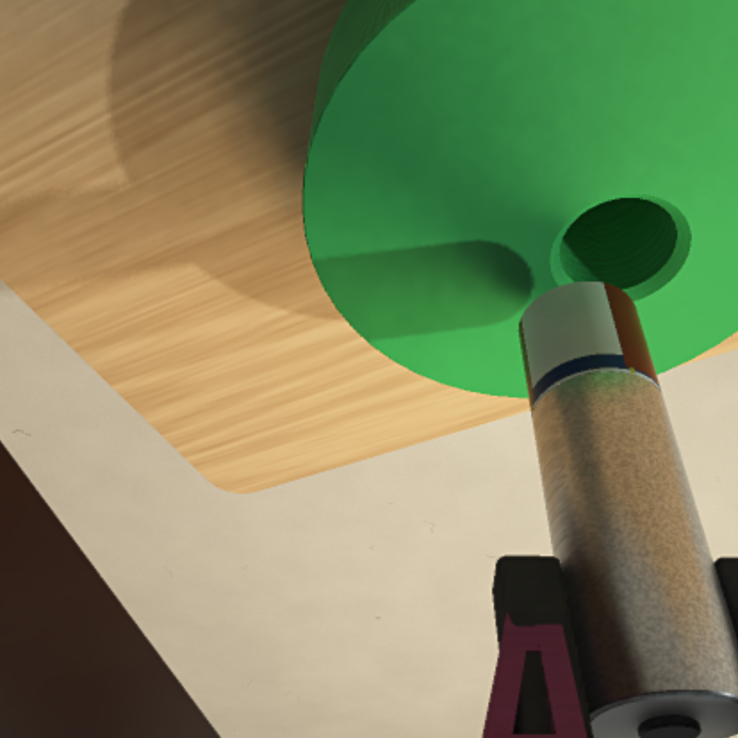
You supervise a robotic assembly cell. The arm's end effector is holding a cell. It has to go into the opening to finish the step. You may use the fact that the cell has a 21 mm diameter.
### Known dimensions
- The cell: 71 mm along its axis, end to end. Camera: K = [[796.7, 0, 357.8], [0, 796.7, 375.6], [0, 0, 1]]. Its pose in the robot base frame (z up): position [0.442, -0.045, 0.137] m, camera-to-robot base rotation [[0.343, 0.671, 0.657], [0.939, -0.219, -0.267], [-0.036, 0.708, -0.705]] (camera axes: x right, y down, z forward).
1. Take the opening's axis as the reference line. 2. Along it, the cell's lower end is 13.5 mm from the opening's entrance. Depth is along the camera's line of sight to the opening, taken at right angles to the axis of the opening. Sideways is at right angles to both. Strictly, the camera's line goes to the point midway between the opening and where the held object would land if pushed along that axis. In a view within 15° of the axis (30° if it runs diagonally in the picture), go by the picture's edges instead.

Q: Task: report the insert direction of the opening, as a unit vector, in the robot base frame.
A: [0.00, 0.00, -1.00]
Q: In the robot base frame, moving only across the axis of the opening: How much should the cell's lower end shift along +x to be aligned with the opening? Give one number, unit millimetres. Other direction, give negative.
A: -2.5
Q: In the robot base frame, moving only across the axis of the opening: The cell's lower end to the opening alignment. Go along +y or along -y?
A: +y
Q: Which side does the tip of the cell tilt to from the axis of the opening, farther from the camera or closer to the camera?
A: Closer
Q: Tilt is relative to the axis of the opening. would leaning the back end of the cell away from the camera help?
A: no
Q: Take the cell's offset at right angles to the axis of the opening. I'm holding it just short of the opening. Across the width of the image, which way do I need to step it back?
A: To the right.
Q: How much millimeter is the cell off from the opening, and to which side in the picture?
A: 10.6 mm to the left
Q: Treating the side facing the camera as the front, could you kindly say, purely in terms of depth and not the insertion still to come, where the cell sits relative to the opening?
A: Behind it
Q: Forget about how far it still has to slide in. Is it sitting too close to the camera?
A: No
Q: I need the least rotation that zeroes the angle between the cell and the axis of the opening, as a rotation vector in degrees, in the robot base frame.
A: [0, -3, 0]
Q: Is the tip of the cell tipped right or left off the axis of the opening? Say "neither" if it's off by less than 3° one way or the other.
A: neither
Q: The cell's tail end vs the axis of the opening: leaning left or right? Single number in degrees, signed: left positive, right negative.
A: +1
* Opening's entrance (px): [619, 253]
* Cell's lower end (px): [576, 323]
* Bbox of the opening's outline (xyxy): [560, 203, 679, 297]
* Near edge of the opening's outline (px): [608, 207]
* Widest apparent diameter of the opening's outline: 122 px
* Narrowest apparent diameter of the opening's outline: 89 px
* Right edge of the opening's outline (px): [679, 235]
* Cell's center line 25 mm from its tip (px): [601, 433]
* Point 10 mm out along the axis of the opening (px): [630, 286]
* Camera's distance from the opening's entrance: 15.9 cm
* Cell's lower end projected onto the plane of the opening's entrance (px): [565, 277]
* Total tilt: 3°
